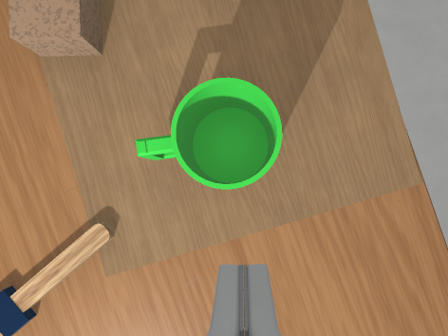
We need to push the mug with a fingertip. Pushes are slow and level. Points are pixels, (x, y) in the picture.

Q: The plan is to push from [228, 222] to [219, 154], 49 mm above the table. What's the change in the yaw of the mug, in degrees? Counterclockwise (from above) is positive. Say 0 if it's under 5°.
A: 0
